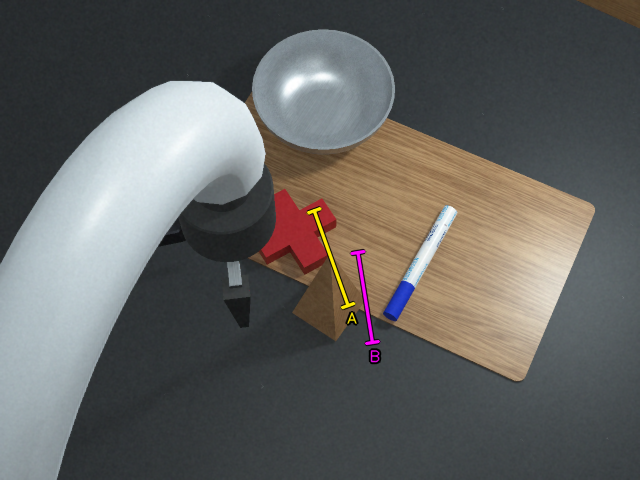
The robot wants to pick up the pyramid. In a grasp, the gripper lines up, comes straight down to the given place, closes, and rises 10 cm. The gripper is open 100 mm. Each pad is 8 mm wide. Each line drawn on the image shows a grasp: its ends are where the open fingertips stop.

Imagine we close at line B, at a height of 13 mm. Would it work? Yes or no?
No
